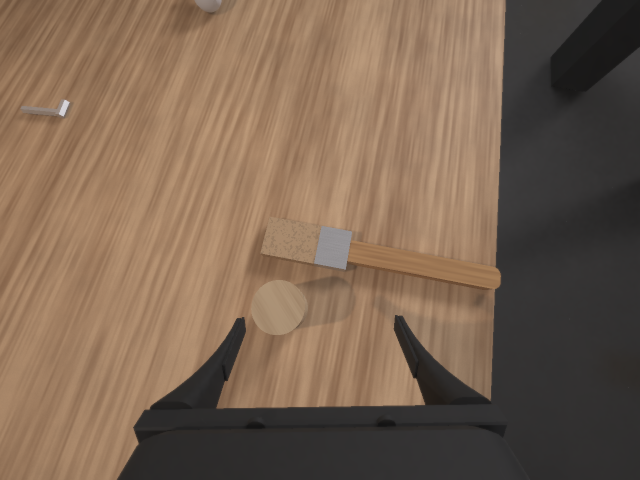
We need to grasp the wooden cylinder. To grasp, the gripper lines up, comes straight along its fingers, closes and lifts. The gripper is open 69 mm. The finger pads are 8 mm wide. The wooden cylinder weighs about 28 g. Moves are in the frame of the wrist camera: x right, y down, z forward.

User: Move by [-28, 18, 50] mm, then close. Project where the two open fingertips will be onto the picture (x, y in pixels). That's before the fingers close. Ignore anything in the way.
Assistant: [222, 328] and [329, 327]

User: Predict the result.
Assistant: It slips out of the fingers as they lift.

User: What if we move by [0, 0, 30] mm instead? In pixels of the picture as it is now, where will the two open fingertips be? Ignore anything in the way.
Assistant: [259, 308] and [380, 306]

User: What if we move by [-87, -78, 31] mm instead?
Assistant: [108, 172] and [228, 170]

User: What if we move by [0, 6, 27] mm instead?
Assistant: [258, 319] and [381, 317]

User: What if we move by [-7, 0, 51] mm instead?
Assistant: [255, 299] and [361, 298]
